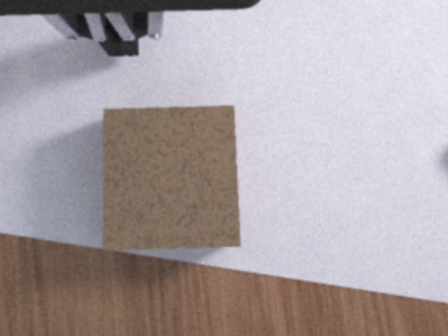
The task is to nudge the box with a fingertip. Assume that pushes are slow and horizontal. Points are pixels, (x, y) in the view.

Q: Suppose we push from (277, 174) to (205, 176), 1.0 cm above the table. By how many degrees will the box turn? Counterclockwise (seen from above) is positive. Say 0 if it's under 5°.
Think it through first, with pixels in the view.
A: In the view, it goes mostly left.
The center of mass is at (171, 176).
The push's line passes through the center of mass.
Pushing left, through the center of mass, slides it with almost no turn.
Answer: 0
